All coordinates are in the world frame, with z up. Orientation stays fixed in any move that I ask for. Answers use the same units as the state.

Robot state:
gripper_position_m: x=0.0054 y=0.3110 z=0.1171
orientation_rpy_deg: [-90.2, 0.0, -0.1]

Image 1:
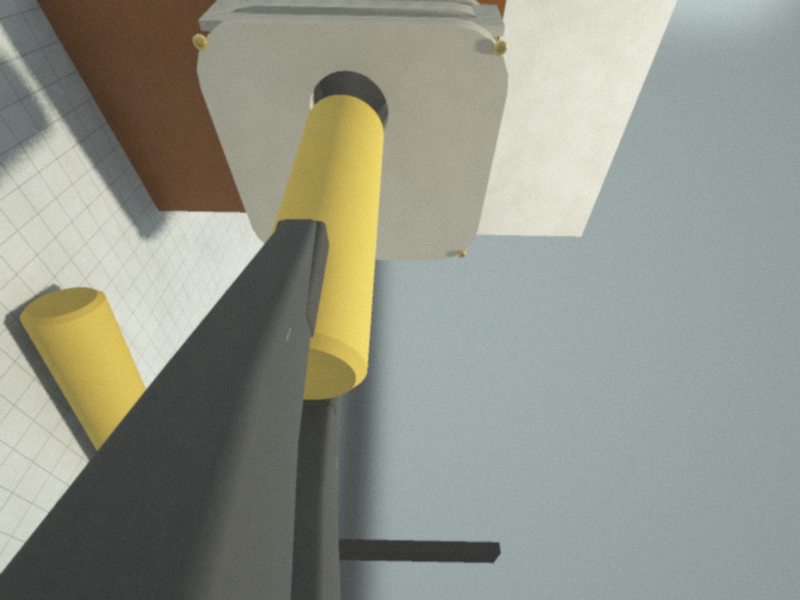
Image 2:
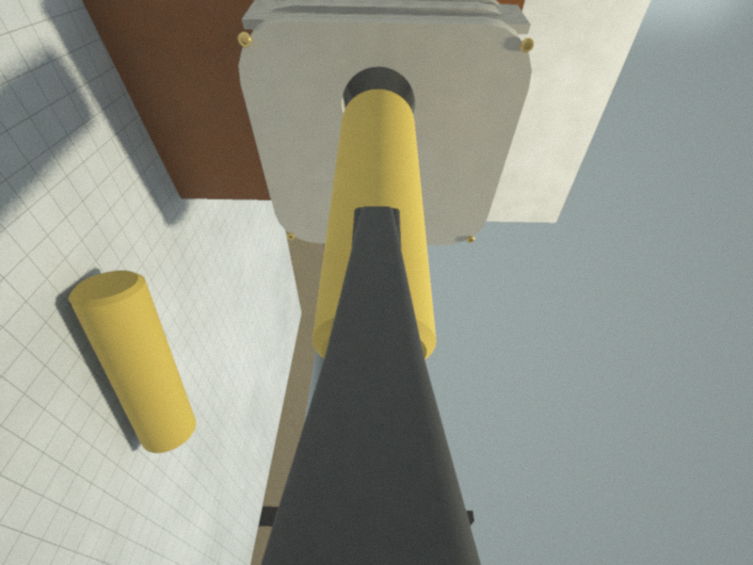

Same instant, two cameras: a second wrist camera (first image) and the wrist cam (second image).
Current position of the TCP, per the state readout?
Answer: x=0.0054 y=0.3110 z=0.1171
